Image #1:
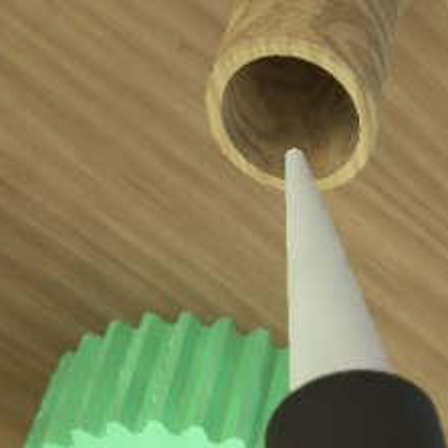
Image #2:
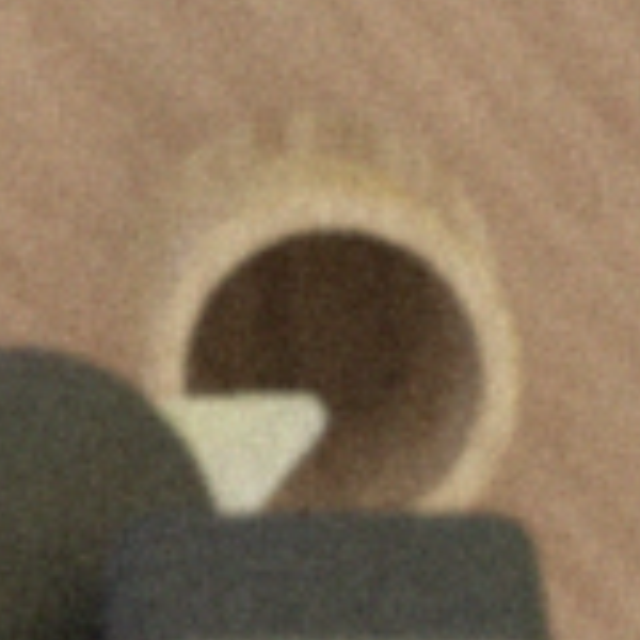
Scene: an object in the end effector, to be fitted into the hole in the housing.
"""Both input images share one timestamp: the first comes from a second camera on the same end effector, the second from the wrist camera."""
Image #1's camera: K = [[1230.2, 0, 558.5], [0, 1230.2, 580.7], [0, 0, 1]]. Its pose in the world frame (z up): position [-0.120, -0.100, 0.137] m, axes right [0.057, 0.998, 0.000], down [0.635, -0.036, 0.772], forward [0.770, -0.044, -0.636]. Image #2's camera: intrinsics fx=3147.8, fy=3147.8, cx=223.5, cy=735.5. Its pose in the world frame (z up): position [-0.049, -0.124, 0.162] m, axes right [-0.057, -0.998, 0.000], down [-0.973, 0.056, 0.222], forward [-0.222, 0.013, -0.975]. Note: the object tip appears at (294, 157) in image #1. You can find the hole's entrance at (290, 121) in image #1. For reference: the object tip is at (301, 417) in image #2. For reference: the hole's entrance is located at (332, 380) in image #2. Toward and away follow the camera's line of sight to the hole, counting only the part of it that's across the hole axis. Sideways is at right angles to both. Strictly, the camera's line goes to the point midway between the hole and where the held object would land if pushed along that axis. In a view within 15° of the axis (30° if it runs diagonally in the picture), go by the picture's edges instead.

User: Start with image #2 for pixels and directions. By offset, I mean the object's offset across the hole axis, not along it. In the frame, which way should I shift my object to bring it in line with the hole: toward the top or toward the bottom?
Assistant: top

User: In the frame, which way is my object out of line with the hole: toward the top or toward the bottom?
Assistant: bottom
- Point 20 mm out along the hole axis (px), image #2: (352, 447)
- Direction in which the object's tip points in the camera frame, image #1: [-0.25, -0.75, 0.61]
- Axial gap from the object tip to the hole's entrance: 0.007 m
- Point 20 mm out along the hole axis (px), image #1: (255, 258)
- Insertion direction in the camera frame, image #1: [0.00, -0.77, 0.64]
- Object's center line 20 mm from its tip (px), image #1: (325, 303)

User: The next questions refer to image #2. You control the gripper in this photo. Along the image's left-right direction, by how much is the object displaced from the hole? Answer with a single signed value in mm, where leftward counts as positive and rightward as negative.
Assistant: +1 mm
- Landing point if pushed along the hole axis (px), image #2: (297, 396)

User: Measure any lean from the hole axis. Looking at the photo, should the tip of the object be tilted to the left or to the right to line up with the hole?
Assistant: To the left.
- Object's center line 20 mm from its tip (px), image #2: (161, 488)
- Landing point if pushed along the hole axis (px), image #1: (305, 114)

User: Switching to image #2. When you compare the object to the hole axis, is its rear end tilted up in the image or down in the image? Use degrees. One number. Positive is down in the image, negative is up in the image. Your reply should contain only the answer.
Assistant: 0
